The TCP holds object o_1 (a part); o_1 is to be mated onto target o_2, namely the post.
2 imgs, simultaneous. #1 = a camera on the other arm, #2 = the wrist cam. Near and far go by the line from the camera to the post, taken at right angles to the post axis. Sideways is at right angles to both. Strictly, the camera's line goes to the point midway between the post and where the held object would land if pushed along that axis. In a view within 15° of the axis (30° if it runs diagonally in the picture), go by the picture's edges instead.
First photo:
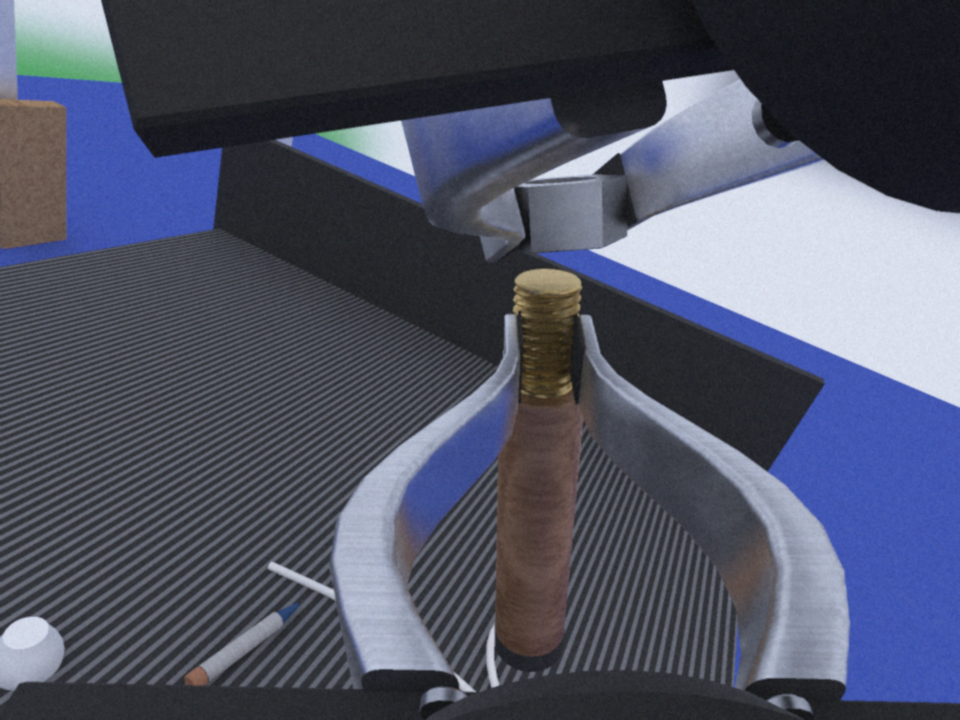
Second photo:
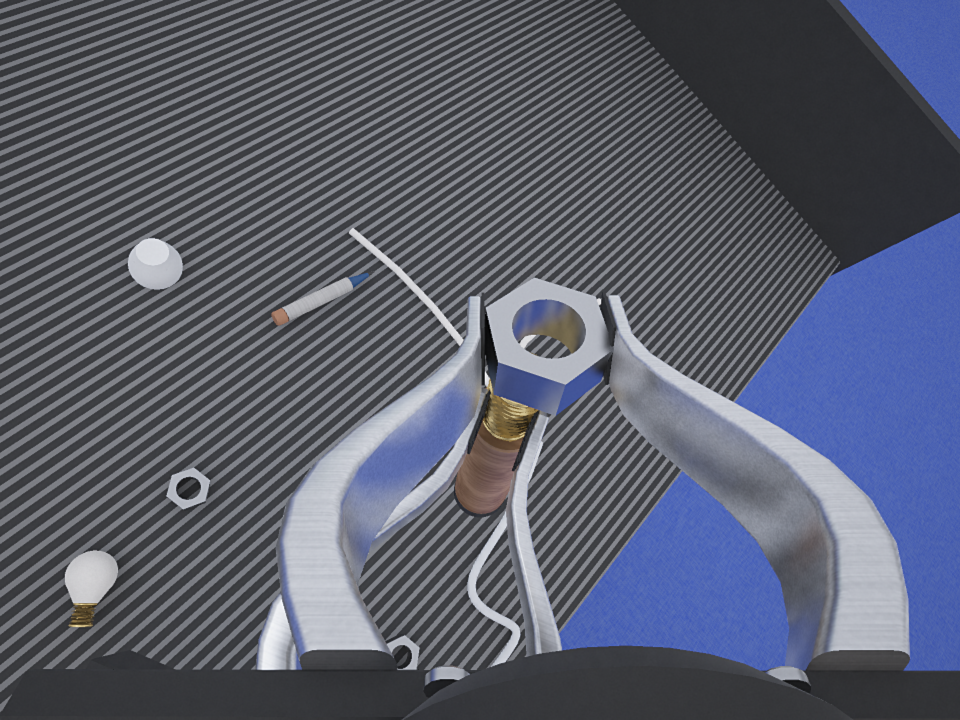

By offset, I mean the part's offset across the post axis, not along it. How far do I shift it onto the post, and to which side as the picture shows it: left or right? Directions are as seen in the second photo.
3 mm to the left
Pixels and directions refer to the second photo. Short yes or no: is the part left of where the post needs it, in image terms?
No
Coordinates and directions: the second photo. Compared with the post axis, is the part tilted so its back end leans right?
no
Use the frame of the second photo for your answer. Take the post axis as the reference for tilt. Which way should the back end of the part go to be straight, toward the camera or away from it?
Toward the camera, by 8°.
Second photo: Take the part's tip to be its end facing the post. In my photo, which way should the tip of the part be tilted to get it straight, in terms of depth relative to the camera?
Away from the camera
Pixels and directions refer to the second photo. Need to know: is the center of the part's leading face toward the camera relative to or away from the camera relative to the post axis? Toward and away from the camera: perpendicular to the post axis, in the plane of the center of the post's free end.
away
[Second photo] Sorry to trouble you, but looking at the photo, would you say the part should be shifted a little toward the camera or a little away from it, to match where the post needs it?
toward
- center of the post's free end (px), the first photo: [548, 279]
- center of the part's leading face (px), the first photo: [561, 241]
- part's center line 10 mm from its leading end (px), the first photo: [560, 196]
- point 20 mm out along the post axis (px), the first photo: [552, 192]
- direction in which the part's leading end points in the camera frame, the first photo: [0.08, 0.94, 0.33]
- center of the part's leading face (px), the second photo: [540, 362]
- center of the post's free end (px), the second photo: [522, 377]
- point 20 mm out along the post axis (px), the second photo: [535, 341]
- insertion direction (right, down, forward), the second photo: [-0.09, 0.42, 0.90]
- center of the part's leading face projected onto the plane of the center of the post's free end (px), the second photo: [534, 376]
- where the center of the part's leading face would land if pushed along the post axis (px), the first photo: [559, 277]
